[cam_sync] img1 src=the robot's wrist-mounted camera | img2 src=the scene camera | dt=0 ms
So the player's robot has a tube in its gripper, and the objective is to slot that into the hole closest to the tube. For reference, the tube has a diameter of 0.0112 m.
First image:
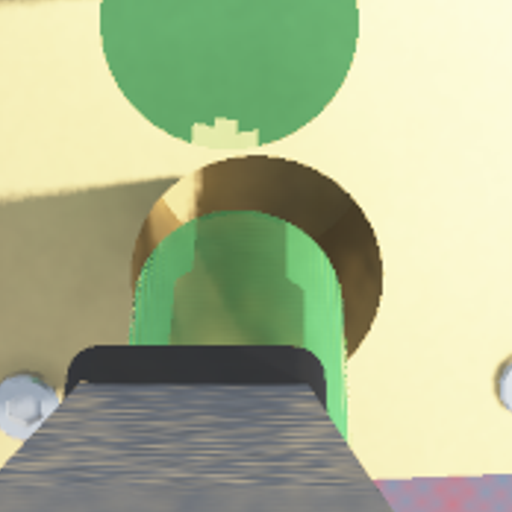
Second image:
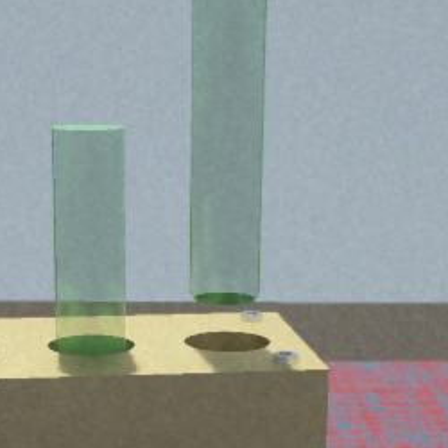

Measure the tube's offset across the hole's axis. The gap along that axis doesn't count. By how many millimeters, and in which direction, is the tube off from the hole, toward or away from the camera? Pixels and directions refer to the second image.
1 mm toward the camera

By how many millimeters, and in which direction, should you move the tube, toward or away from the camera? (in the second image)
1 mm away from the camera

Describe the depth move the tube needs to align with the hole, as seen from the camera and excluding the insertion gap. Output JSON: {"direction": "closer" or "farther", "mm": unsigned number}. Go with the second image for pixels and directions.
{"direction": "farther", "mm": 1}

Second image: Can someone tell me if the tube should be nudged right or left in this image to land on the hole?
It should be nudged right.

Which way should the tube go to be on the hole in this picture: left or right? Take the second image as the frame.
right

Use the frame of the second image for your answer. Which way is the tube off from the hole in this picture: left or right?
left
